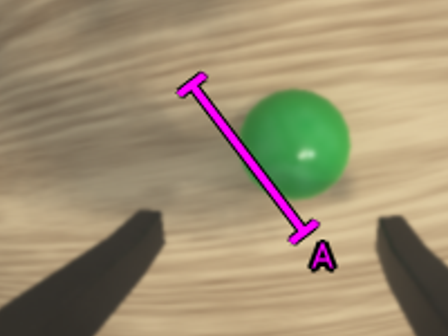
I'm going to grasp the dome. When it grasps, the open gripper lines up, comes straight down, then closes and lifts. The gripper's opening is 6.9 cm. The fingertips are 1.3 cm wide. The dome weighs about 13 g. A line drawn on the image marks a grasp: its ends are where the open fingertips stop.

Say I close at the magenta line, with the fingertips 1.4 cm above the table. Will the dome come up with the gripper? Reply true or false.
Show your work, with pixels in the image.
Open fingertips: (191, 84) and (303, 232)
Way in: clear.
The fingers overlap it by 0.6 cm from their tips.
They meet a corner or a slope.
That's too steep for friction to hold.
Answer: false
